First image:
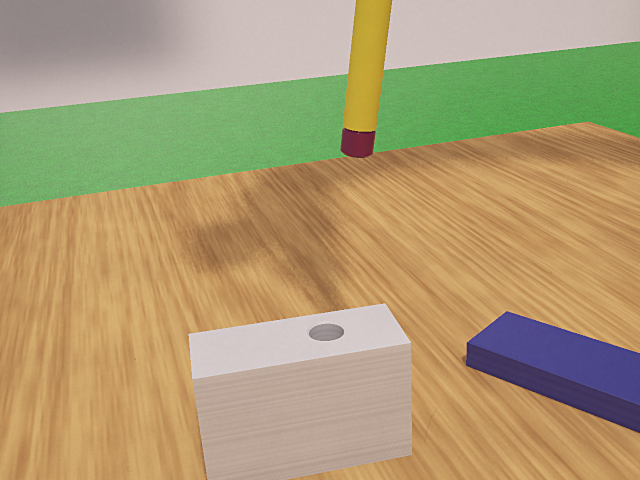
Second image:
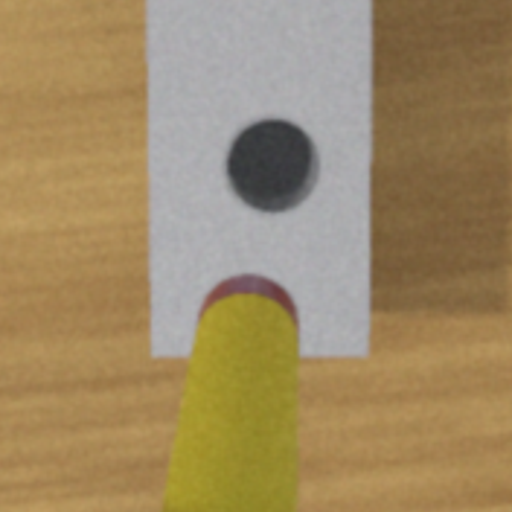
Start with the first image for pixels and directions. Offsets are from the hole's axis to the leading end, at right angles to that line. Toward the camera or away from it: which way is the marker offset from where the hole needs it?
Toward
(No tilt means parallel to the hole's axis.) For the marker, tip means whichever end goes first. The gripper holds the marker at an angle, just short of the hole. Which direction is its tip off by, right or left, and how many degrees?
Left, 8.4 degrees
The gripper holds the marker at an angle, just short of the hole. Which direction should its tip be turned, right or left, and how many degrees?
Right, 8.4 degrees
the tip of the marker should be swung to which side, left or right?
right
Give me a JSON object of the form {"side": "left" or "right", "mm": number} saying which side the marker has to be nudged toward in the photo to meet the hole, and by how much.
{"side": "left", "mm": 15.3}
